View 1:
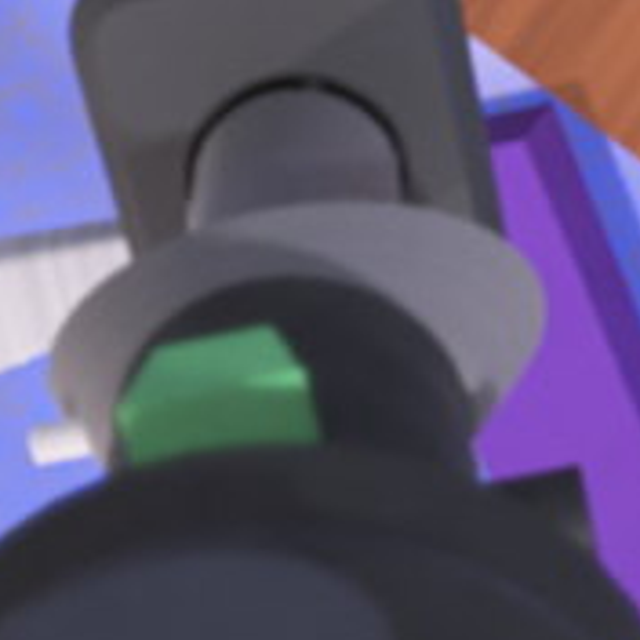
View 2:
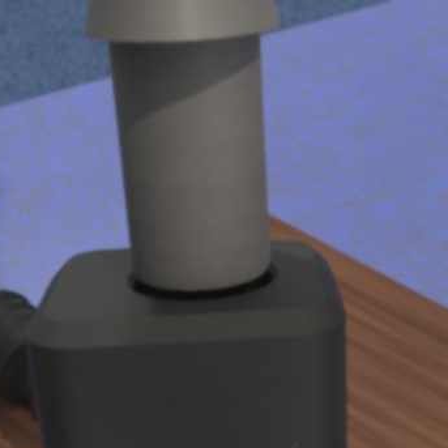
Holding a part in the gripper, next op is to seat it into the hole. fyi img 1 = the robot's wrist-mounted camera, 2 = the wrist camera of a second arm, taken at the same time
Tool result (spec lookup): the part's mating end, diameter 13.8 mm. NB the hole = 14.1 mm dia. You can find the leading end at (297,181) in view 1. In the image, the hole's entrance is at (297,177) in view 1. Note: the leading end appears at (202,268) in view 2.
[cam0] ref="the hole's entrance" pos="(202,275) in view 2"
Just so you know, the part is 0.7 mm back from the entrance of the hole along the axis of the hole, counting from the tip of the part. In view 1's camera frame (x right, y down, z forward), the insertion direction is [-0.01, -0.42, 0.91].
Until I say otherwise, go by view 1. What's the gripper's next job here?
It's lined up and straight, so slide it straight in.
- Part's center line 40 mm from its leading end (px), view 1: (291,512)
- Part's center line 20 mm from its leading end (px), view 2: (186,60)
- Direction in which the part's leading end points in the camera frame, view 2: [0.04, 0.91, 0.41]
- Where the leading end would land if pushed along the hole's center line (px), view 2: (202,275)
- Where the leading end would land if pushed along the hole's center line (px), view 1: (297,177)
